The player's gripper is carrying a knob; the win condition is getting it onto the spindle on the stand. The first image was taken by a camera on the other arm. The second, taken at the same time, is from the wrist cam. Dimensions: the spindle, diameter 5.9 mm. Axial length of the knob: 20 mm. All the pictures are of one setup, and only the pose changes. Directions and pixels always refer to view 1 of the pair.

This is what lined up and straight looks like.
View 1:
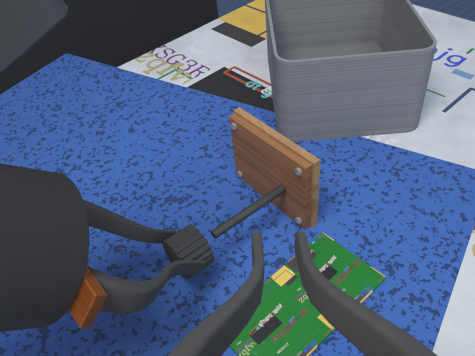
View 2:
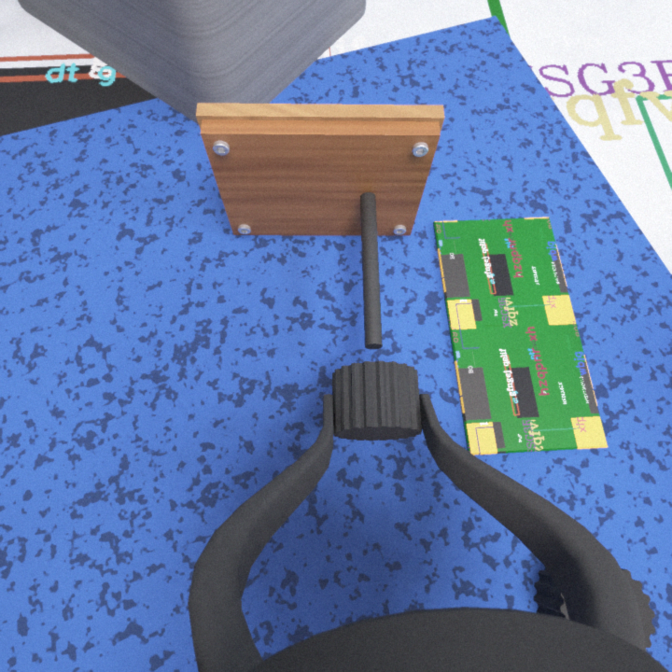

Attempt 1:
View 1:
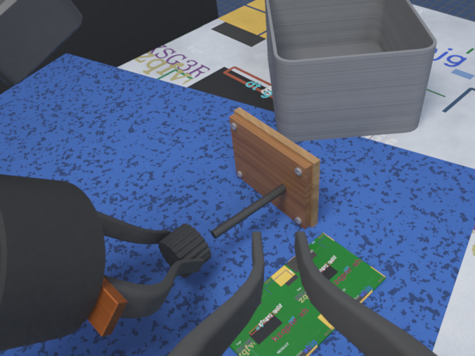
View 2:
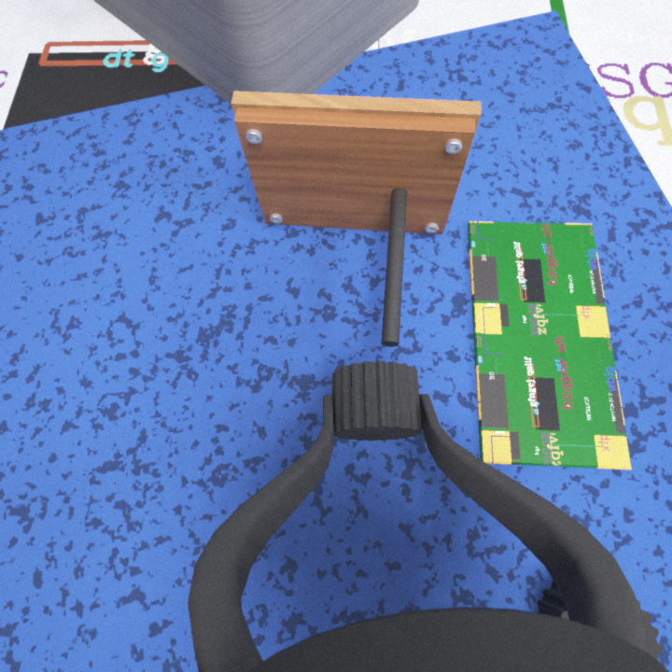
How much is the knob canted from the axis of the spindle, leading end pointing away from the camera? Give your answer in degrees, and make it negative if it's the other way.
4
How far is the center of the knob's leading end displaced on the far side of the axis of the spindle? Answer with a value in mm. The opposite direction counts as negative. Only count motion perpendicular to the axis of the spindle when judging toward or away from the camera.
3.8
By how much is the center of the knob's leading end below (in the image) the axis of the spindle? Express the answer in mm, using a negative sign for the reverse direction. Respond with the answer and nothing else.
-2.6
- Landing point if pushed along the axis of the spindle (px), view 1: [209, 232]

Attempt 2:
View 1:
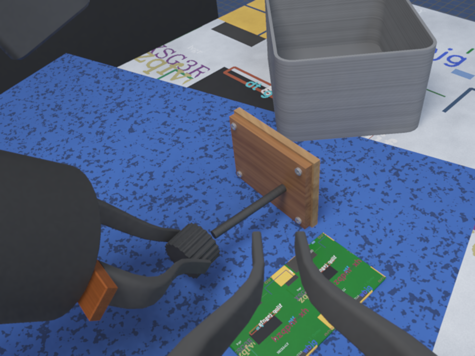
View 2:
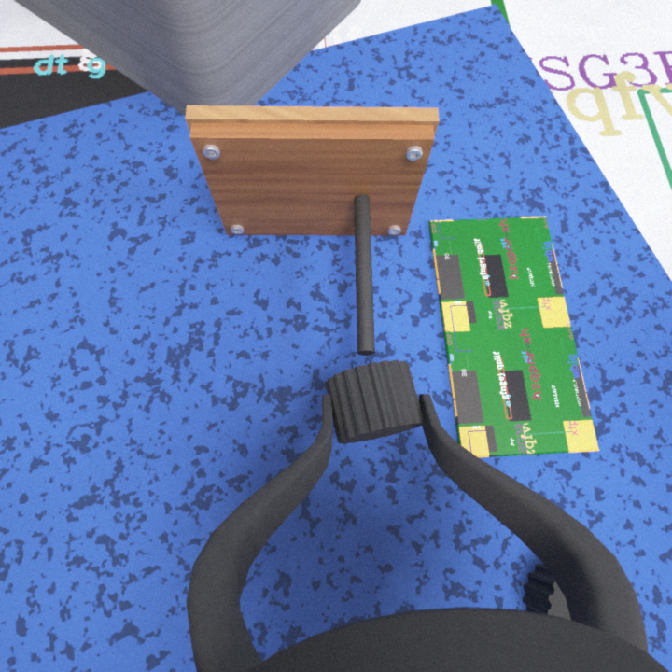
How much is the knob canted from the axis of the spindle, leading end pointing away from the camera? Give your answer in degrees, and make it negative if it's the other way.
7
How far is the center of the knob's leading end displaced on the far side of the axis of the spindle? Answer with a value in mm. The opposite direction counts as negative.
-1.0
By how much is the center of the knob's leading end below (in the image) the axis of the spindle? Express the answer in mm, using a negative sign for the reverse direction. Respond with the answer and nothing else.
-0.8
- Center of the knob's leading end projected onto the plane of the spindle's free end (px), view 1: [213, 233]

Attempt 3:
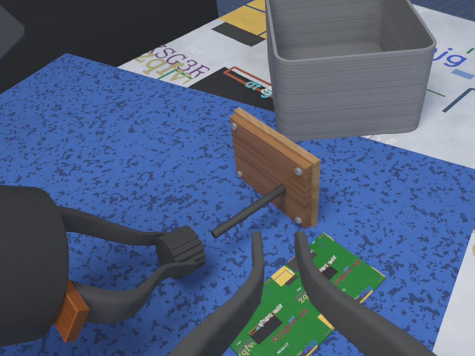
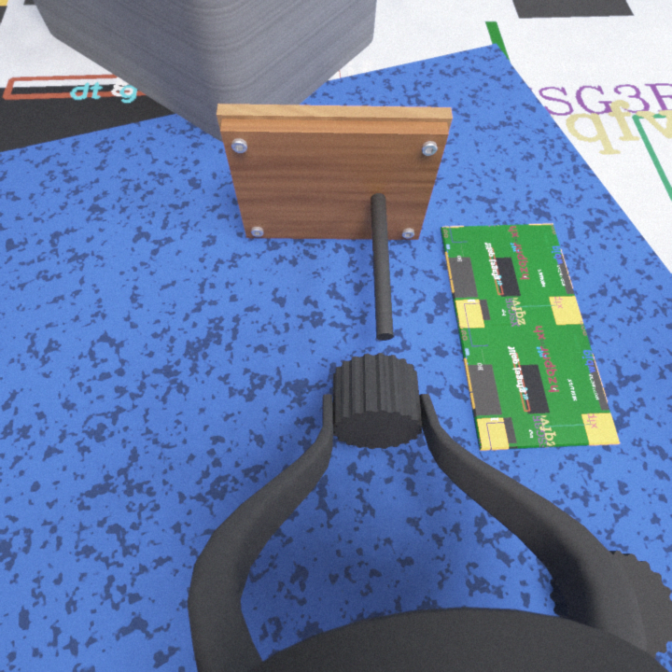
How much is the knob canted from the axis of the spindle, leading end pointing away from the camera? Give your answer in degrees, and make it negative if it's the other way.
8
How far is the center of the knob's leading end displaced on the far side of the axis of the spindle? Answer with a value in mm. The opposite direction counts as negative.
4.4
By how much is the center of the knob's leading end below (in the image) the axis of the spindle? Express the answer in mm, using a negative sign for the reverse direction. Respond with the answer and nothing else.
-1.2
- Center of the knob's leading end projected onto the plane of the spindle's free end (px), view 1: [210, 234]
